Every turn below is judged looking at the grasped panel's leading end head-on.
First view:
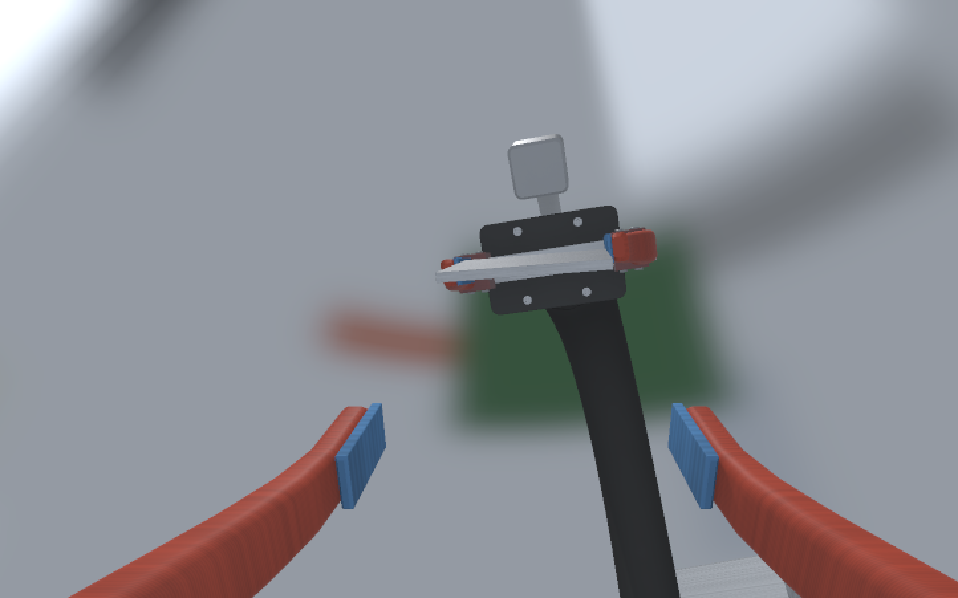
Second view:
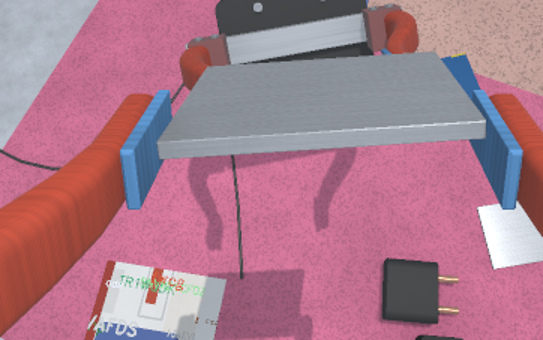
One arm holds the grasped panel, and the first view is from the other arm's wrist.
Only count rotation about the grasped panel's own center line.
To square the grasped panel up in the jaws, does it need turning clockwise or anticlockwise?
Anticlockwise
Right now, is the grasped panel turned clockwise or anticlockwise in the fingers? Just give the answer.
Clockwise
